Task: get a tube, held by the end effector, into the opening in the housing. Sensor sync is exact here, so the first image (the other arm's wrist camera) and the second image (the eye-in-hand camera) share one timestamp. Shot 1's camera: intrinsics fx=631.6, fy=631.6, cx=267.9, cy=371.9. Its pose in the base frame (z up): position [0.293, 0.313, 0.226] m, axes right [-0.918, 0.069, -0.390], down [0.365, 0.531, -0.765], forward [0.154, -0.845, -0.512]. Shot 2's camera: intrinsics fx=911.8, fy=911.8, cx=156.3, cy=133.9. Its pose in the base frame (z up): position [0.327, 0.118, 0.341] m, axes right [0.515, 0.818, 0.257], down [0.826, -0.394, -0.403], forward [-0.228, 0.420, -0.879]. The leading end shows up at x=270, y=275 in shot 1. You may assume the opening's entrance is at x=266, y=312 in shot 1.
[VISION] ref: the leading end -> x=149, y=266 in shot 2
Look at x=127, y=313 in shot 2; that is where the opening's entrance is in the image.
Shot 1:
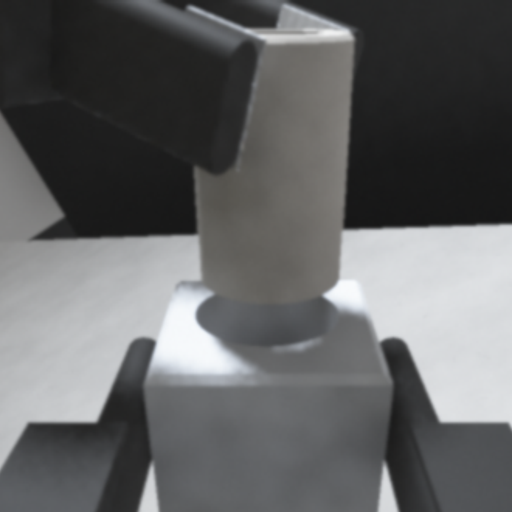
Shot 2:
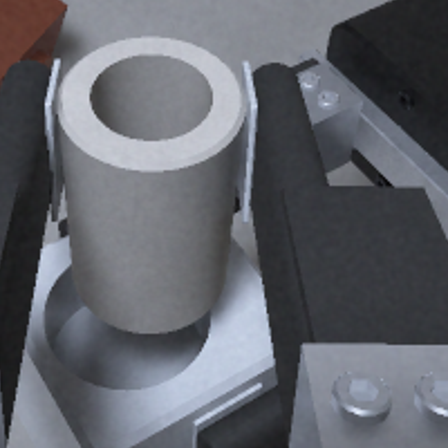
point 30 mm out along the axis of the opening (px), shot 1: x=266, y=185
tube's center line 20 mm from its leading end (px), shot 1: x=270, y=184
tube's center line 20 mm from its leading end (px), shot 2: x=150, y=203
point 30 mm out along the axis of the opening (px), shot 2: x=125, y=224
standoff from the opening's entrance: 11.7 mm
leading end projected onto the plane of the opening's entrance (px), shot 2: x=149, y=298
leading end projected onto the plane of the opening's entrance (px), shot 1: x=270, y=322

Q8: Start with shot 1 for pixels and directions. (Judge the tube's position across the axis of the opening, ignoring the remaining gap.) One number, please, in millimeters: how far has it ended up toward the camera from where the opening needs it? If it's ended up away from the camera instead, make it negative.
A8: +5.6 mm

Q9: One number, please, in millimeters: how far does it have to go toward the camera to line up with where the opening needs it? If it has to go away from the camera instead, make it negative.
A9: -5.6 mm

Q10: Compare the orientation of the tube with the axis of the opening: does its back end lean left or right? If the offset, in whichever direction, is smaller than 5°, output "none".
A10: none

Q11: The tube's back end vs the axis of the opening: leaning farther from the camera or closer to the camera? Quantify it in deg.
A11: 0°
